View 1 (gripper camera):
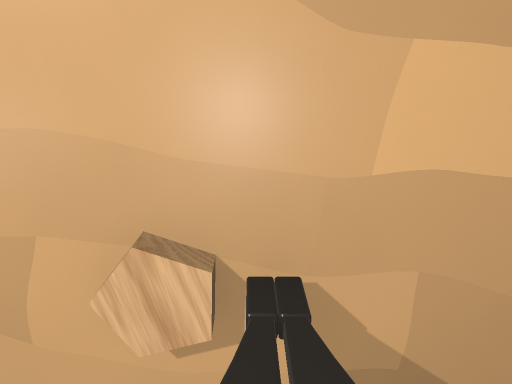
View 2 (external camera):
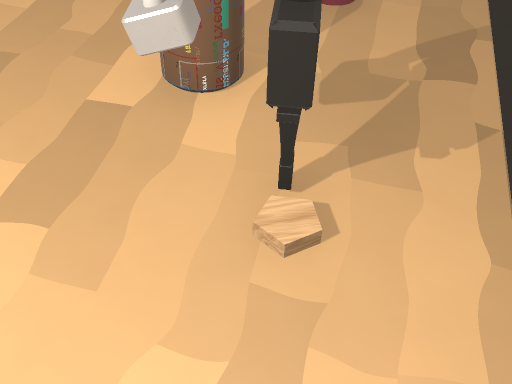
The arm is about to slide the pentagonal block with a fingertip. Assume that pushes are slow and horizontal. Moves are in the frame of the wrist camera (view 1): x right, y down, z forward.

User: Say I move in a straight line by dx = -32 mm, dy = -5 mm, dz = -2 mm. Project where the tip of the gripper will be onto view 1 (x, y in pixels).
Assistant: [181, 273]

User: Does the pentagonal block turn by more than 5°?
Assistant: Yes
